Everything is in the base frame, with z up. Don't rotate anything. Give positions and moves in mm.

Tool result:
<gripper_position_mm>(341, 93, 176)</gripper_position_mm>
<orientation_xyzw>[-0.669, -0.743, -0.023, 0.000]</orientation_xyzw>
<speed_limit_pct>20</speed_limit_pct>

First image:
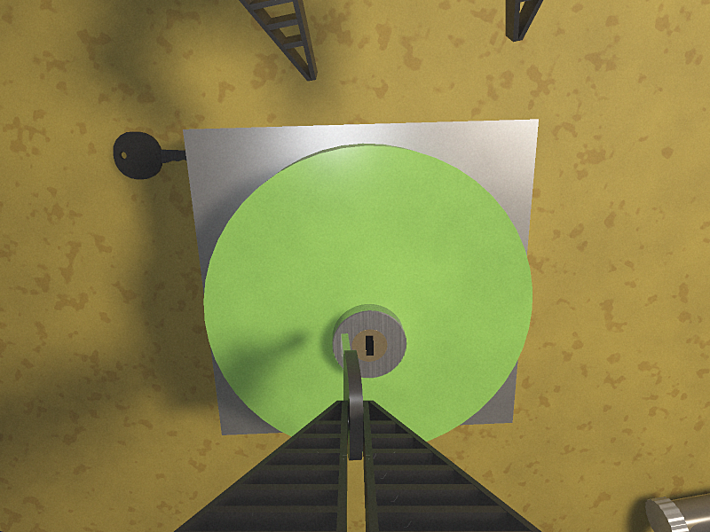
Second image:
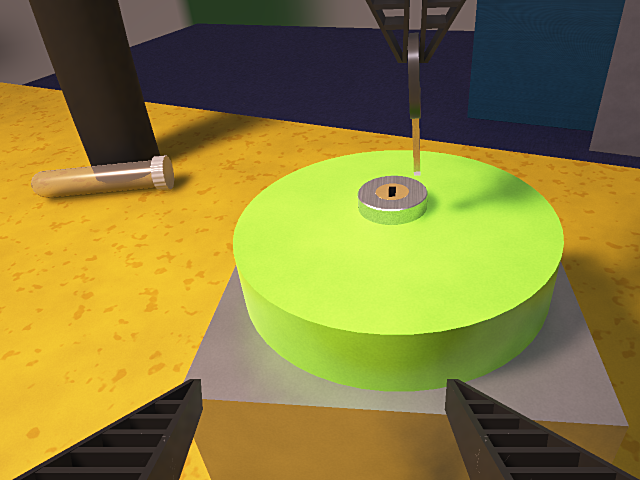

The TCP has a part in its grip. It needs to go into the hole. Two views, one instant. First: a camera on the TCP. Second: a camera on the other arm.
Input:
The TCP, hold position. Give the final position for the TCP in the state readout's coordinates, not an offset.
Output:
(341, 93, 176)
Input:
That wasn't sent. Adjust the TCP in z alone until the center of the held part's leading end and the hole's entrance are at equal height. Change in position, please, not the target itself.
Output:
(0, 0, -13)
